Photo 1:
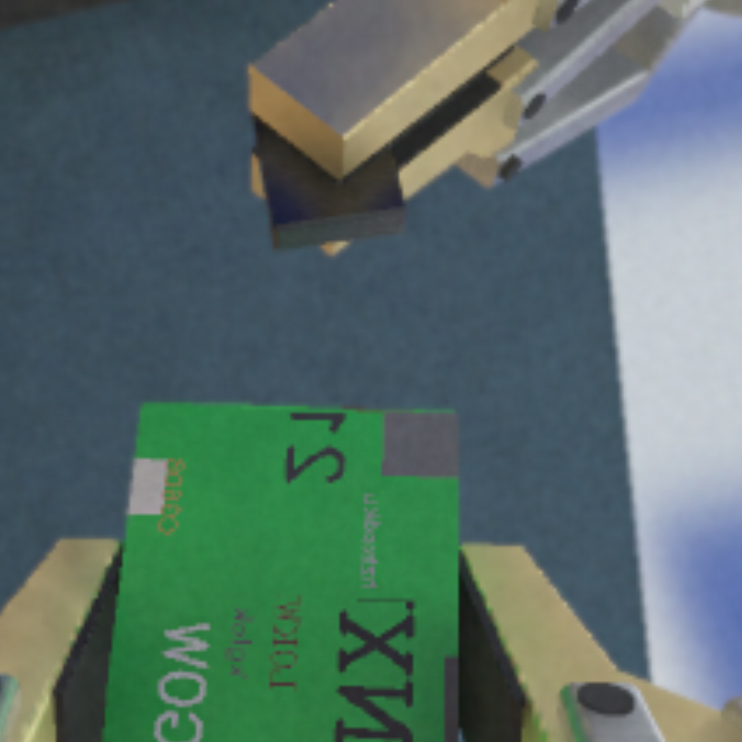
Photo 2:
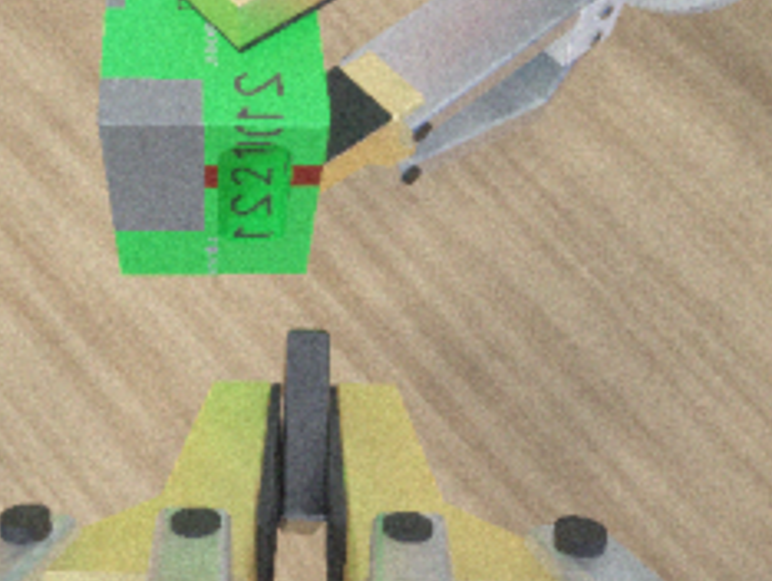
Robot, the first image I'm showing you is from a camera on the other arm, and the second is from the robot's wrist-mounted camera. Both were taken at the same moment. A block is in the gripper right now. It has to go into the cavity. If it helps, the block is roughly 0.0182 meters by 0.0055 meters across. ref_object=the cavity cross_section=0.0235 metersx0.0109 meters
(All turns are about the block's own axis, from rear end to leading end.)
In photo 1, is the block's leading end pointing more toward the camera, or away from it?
toward
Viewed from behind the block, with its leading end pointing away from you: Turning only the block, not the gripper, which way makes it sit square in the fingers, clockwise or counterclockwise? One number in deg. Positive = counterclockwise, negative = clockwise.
3
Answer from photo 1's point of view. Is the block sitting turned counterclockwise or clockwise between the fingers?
counterclockwise
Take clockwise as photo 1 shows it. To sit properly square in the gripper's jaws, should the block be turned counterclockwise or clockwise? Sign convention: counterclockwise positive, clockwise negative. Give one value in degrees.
-3
